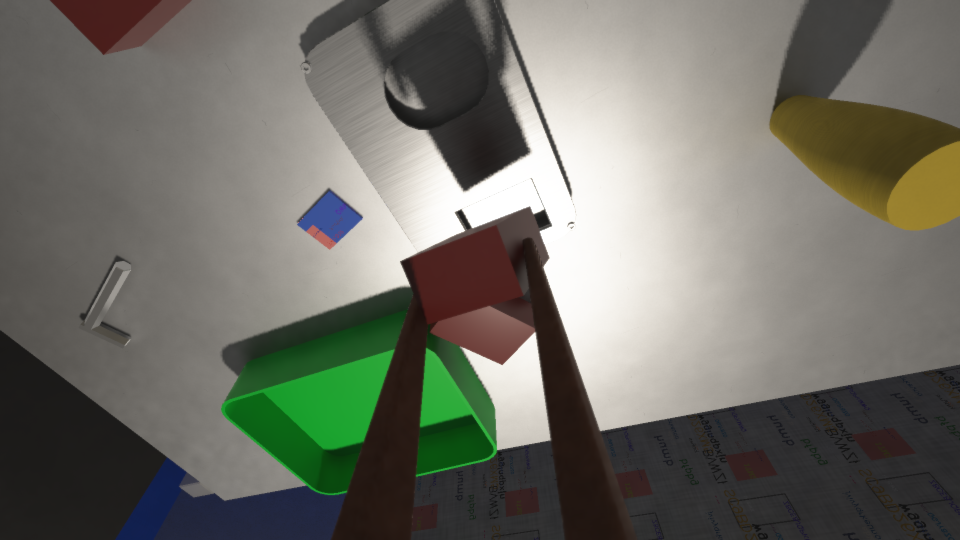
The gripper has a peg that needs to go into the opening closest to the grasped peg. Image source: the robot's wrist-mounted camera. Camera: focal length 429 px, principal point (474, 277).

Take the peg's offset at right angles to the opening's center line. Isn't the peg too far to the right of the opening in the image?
No

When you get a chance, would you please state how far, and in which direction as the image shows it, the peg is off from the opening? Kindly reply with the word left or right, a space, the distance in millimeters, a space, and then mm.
left 3 mm

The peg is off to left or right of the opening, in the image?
Left

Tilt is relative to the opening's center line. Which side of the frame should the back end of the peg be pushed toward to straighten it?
Right

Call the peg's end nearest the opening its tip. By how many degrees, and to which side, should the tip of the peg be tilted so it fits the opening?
15.6° to the left

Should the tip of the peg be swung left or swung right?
It should be swung left.

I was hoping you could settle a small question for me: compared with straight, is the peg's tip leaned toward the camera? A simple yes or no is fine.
No

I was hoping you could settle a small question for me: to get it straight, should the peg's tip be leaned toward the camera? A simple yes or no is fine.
Yes

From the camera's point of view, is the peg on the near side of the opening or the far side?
The near side.

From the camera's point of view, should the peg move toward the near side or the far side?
Toward the far side.
